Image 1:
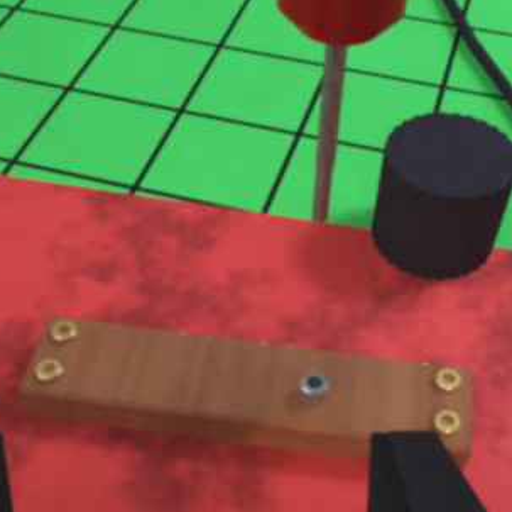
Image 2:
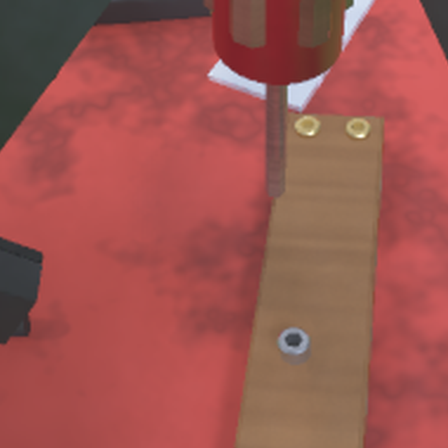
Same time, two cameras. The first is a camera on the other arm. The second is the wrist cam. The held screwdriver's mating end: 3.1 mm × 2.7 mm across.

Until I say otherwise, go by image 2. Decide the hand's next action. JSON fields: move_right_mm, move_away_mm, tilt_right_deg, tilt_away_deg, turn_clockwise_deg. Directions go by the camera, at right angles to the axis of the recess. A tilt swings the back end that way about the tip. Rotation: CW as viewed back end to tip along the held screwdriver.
{"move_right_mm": -0.4, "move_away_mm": -1.9, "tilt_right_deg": -5, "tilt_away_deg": 1, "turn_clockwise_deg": 2}
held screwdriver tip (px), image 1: (319, 217)
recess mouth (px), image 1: (314, 382)
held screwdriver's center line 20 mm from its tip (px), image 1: (330, 104)
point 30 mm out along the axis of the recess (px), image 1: (325, 281)
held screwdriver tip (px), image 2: (275, 191)
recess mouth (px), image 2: (293, 339)
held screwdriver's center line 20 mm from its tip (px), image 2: (276, 107)
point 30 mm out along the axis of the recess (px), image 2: (280, 252)
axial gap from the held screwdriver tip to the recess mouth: 44.5 mm
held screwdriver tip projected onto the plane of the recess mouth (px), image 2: (294, 330)
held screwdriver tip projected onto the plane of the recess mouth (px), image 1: (305, 380)
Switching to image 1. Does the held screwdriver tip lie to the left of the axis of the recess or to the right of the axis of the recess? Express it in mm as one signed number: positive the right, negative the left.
-2.0
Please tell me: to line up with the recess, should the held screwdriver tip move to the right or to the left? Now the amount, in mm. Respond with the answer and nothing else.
right, 2.0 mm
